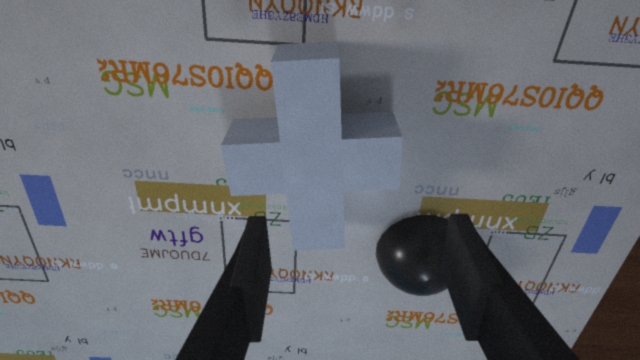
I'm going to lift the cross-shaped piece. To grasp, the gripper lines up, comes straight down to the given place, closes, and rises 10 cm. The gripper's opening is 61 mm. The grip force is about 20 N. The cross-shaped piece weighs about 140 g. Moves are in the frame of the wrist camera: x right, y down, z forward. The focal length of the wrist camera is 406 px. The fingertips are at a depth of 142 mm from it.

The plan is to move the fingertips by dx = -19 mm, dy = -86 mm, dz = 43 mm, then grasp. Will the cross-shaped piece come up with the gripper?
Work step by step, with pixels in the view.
Open fingertips: [240, 40] and [373, 38]
Their height above the table: 15 mm
Way in: clear.
The fingers overlap it by 17 mm from their tips.
Width at the pads: 29 mm
Once gripped, the pads press on it head-on.
Weight: about 140 g
Center of mass: [313, 152], 52 mm horizontally from the middle of where it's gripped
The pads can hold that.
Answer: Yes

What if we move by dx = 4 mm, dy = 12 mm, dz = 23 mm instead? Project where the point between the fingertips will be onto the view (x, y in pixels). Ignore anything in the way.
[360, 262]

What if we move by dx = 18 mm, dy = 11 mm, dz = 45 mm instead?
[386, 251]

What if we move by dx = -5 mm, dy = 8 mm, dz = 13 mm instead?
[339, 259]

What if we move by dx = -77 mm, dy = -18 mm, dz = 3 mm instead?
[139, 189]
